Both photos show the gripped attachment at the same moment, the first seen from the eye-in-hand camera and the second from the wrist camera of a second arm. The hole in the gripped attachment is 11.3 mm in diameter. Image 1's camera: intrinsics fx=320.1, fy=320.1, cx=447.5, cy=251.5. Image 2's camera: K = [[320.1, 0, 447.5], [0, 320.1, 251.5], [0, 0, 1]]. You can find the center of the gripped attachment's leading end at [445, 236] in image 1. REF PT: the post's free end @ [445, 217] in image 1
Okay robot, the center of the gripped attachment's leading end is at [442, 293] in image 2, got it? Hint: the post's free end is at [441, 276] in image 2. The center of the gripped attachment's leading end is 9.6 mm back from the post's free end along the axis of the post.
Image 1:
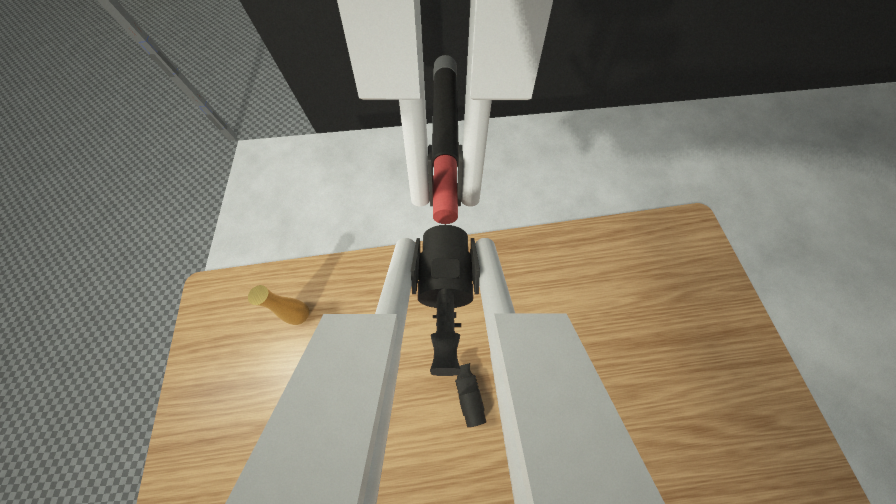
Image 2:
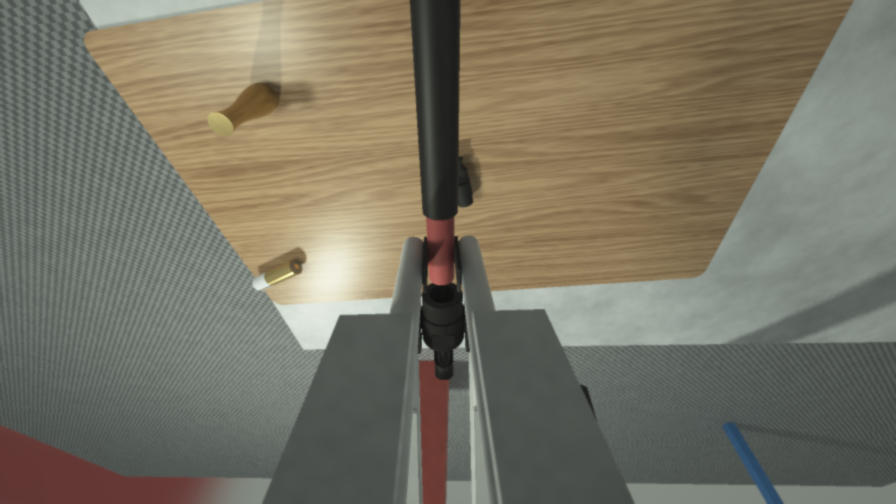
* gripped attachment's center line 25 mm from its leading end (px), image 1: [445, 295]
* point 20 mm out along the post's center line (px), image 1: [445, 260]
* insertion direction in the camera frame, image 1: [0.00, -0.87, 0.49]
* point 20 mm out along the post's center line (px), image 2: [442, 311]
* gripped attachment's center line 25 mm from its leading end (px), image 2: [443, 332]
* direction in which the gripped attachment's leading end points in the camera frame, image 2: [-0.01, -0.82, -0.58]
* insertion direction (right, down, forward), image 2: [-0.01, -0.82, -0.58]
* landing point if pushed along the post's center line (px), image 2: [441, 276]
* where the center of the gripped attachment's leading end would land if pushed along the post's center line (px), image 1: [445, 217]
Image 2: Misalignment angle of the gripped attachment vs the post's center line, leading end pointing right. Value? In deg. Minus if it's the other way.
0
